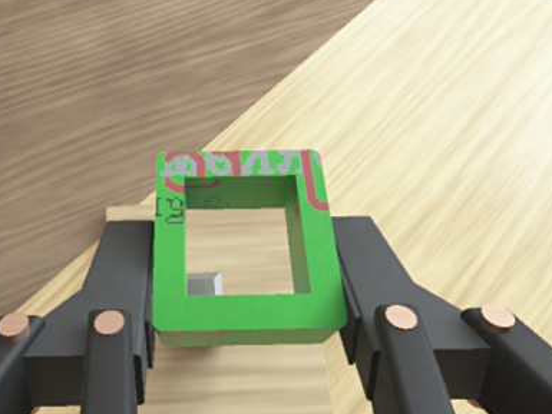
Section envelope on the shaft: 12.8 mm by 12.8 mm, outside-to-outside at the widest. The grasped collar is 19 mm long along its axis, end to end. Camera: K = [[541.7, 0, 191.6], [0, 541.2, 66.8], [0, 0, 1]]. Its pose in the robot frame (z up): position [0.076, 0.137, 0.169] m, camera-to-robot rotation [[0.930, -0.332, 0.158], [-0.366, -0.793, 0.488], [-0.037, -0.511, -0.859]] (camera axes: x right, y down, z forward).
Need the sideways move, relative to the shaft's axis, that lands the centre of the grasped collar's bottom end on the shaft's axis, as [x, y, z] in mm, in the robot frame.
[-11.1, -1.9, 0.0]

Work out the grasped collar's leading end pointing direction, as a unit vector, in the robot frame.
[-0.05, -0.06, -1.00]

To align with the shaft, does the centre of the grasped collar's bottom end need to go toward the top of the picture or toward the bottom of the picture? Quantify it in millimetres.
Down, 6 mm

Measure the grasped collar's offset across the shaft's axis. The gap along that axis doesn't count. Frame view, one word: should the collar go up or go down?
down

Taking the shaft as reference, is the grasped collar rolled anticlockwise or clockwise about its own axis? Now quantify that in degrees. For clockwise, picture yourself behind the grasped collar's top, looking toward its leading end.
Clockwise, 2 deg

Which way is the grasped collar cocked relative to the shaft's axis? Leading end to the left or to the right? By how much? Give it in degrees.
Left, 1 deg

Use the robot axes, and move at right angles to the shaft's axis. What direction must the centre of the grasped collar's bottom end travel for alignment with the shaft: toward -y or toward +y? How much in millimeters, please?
-y, 2 mm

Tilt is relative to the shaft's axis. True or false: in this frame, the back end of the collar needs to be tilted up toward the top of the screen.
False

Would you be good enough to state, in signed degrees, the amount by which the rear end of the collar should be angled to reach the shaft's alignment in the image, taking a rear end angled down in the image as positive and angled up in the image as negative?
+4°

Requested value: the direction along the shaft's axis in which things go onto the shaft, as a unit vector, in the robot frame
[0.00, 0.00, -1.00]
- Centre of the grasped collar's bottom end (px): (238, 259)
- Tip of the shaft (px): (196, 299)
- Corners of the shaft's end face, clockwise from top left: (176, 280), (214, 278), (216, 320), (177, 322)
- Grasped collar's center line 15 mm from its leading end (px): (242, 237)
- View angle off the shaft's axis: 8 deg
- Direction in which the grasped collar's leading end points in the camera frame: [0.02, 0.57, 0.82]
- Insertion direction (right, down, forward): [0.04, 0.51, 0.86]

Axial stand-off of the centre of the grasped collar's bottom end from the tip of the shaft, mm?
Hard to tell when looking along the axis: roughly 9 to 24 mm. A side view would settle it.
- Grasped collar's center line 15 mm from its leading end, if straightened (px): (241, 243)
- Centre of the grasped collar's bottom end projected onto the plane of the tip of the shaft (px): (235, 273)
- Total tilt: 4 deg
